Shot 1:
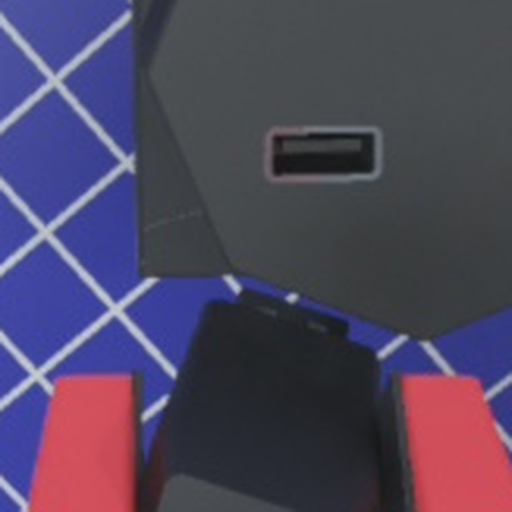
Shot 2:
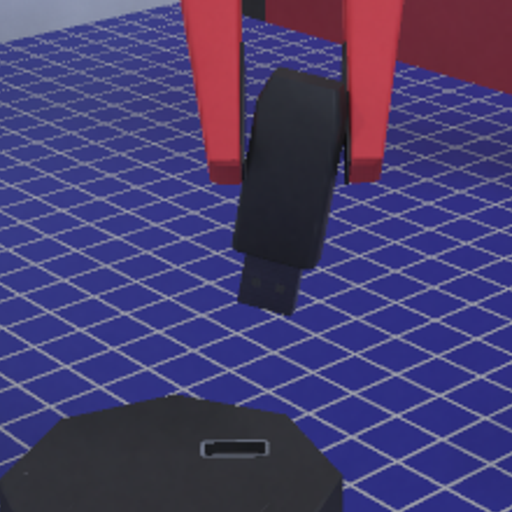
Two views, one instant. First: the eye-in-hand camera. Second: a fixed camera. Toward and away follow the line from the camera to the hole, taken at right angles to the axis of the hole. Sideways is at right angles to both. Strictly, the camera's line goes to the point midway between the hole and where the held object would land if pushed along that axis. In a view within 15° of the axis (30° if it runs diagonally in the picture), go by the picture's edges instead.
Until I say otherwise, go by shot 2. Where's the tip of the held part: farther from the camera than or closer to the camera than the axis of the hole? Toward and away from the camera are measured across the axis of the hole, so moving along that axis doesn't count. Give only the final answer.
farther
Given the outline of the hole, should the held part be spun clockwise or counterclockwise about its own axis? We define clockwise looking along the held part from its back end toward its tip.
counterclockwise
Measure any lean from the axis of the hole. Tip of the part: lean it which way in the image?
Right
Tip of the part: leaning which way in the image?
Left
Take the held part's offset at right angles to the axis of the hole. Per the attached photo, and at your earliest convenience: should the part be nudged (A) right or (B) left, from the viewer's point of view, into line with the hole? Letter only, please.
B
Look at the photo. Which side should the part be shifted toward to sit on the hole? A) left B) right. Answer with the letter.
A
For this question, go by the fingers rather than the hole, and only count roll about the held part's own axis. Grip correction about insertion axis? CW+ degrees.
-15°
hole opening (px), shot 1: [323, 154]
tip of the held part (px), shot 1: [288, 321]
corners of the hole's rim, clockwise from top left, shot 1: [271, 134], [375, 131], [374, 174], [270, 176]
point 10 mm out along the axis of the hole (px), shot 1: [335, 172]
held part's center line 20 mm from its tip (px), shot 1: [276, 388]
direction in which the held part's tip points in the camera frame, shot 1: [0.18, -0.28, 0.94]
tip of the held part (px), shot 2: [266, 306]
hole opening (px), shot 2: [234, 448]
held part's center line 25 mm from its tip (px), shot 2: [286, 196]
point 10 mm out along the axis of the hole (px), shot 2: [233, 405]
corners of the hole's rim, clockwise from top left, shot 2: [204, 442], [265, 441], [265, 454], [204, 455]
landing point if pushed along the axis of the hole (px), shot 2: [268, 419]
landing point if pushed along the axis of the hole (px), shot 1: [263, 251]
